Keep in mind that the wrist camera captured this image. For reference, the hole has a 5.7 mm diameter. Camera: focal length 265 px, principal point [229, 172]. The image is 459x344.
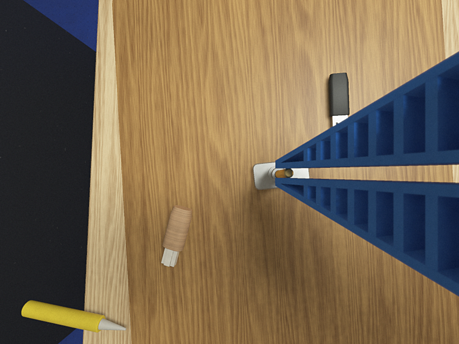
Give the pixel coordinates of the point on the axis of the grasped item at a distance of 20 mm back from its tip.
[284, 173]

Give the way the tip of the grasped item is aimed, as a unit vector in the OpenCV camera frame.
[0.03, 0.03, 1.00]

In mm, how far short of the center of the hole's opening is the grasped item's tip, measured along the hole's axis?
Unclear from nearly end-on: probably 0 to 12 mm. A side view would help.

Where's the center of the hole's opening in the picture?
[279, 174]

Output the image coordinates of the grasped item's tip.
[279, 174]

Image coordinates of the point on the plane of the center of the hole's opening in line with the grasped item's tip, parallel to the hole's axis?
[278, 174]

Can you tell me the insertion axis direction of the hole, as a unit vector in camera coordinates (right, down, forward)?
[0.13, 0.00, 0.99]

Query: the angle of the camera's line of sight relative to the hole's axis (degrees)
3

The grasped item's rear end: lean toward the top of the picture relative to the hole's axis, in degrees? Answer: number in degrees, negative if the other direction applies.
2

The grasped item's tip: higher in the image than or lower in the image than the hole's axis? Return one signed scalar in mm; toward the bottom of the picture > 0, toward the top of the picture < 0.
-0.4

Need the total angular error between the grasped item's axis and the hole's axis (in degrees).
6
